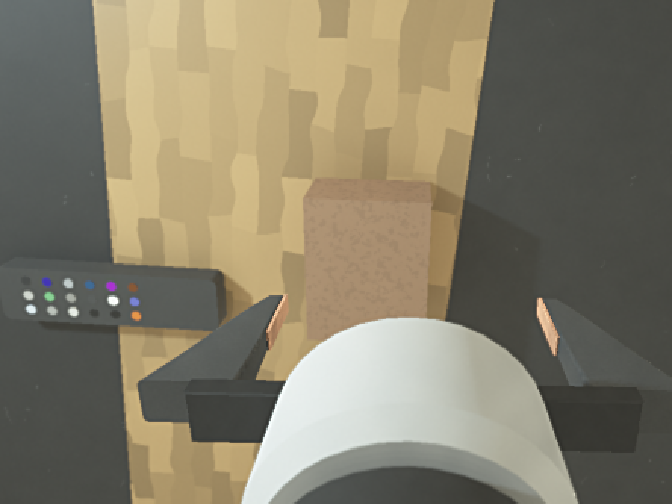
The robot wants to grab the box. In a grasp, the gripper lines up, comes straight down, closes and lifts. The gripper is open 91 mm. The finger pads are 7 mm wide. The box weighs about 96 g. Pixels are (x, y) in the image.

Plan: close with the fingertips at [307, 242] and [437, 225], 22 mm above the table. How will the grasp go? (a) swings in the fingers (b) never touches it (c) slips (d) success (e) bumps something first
d
